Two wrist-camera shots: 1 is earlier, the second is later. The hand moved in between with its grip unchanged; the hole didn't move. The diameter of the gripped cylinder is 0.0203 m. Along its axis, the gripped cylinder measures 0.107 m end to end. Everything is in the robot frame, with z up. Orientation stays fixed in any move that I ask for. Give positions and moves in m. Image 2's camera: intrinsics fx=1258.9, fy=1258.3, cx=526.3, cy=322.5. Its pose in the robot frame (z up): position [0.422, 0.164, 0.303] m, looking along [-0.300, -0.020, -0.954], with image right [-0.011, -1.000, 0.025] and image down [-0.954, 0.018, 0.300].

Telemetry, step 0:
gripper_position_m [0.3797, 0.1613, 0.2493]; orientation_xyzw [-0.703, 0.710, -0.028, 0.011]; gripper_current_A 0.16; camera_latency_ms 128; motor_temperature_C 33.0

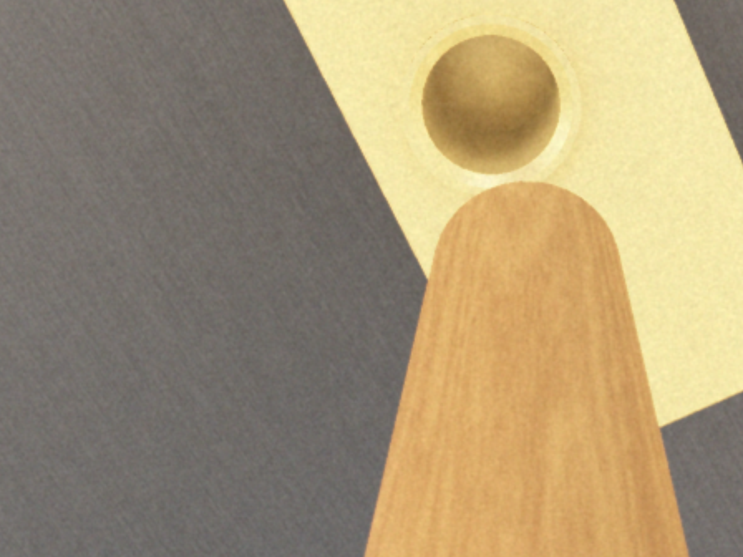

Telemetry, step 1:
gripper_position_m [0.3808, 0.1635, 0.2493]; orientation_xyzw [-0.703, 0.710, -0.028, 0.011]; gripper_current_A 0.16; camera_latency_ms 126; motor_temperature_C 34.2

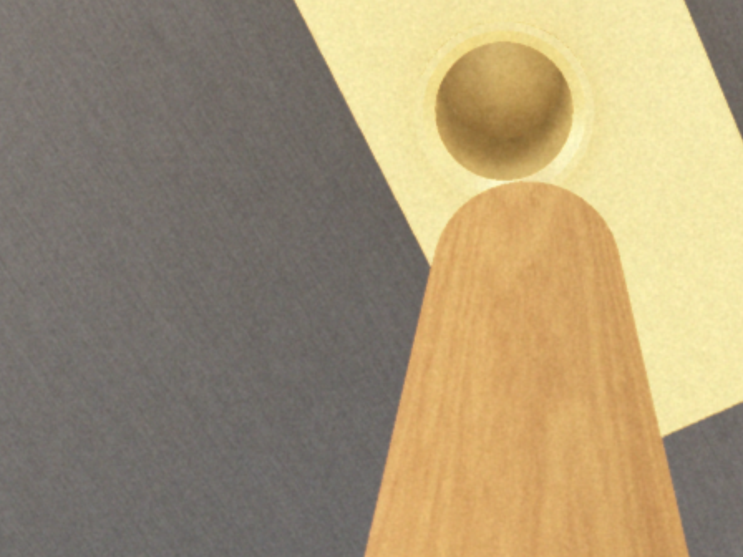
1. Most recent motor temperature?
34.2 C
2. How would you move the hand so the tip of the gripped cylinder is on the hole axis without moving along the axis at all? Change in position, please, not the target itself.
[0.0050, 0.0017, 0.0000]
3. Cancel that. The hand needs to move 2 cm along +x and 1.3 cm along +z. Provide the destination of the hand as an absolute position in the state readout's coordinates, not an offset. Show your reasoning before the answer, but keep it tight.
Now at [0.3808, 0.1635, 0.2493]
Move by [0.0200, 0.0000, 0.0130]
x: 0.3808 + 0.0200 = 0.4008
y: 0.1635 + 0.0000 = 0.1635
z: 0.2493 + 0.0130 = 0.2623
Answer: [0.4008, 0.1635, 0.2623]
